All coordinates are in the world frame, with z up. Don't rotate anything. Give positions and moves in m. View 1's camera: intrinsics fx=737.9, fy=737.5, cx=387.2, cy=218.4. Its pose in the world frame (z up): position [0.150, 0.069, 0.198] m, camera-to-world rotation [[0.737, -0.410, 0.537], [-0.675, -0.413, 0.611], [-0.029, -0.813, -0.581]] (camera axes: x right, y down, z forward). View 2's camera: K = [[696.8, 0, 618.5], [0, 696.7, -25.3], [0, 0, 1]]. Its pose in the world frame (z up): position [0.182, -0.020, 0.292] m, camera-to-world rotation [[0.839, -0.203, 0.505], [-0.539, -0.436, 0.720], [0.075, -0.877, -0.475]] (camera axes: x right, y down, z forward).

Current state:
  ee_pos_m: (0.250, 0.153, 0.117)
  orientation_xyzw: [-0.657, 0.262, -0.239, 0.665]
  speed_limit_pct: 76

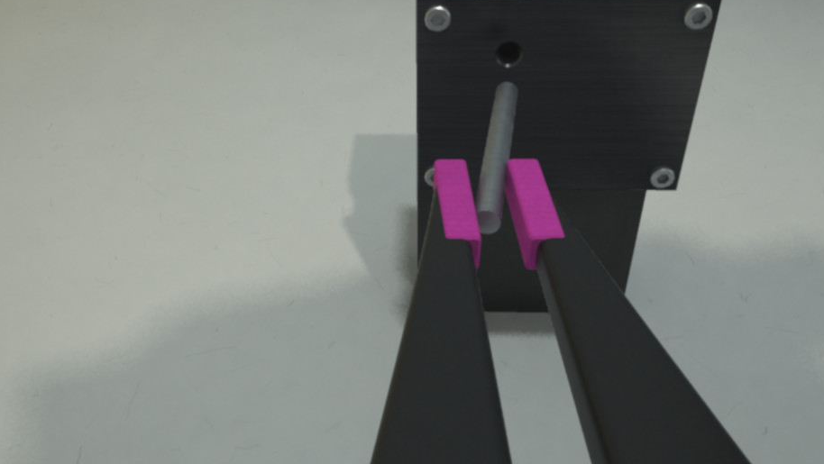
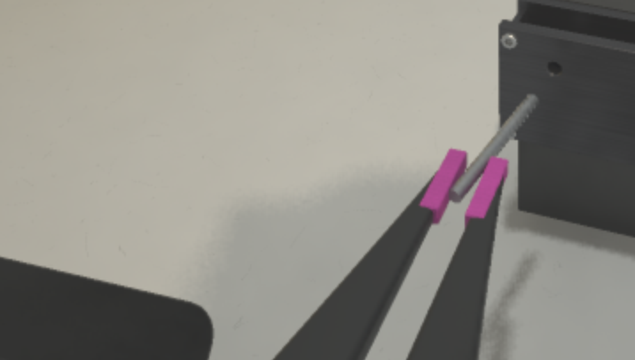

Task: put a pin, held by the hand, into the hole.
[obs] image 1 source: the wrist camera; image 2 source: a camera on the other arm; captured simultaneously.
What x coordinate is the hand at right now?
0.250

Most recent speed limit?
76%

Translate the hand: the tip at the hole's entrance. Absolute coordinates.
(0.266, 0.166, 0.118)
